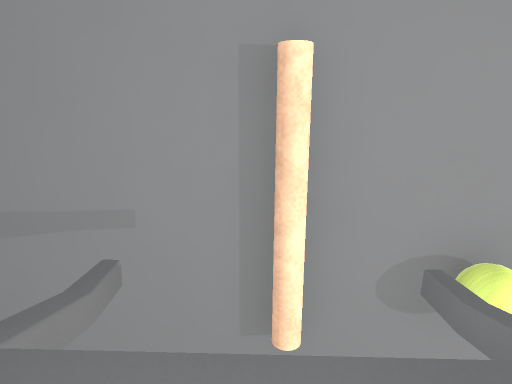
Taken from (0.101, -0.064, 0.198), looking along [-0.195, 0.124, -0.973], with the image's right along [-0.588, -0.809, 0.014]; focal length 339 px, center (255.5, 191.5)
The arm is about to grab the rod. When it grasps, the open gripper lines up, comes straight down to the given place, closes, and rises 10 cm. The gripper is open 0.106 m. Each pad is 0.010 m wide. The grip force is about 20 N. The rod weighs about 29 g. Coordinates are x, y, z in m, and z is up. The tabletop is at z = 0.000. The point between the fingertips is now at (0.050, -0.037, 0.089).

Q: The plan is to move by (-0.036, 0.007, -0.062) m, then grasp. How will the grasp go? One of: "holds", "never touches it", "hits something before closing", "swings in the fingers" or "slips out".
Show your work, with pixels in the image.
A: Open fingertips: (196, 276) and (387, 282)
Their height above the table: 0.027 m
Way in: clear.
Between the pads: nothing. They close 0.008 m short of it.
Answer: never touches it

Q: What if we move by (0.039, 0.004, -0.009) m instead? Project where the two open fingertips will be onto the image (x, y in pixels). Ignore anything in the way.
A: (48, 186) and (346, 196)

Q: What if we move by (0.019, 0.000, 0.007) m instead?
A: (74, 239) and (403, 249)
